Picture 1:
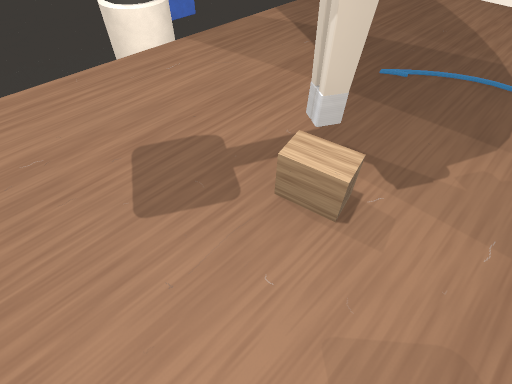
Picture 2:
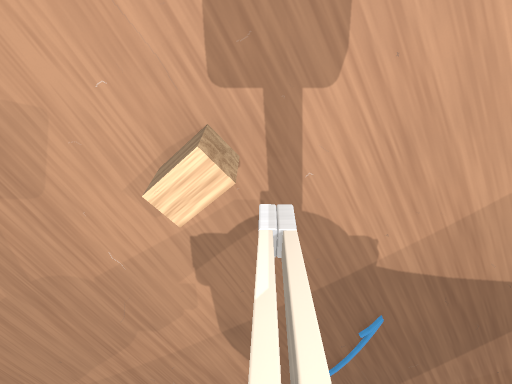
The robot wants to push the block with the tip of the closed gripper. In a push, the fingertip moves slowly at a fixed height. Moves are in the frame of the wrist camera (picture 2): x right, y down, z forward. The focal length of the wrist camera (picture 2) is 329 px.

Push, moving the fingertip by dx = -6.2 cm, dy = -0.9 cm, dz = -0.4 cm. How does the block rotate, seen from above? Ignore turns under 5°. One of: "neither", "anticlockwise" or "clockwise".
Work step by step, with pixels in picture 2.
The push goes from (275, 217) to (166, 202).
In picture 2, it goes mostly left.
The center of mass is at (194, 175). Projected to the push's height, it's at (191, 180).
The push's line passes below the center of mass.
Pushing left, below the center of mass, turns it clockwise.
Answer: clockwise

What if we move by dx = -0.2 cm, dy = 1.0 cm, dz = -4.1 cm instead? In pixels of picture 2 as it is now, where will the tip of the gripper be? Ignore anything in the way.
(276, 247)

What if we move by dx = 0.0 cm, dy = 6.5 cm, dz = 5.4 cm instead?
(271, 299)

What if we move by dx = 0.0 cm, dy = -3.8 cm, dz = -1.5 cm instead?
(277, 148)

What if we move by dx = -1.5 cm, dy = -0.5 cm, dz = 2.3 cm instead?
(250, 207)
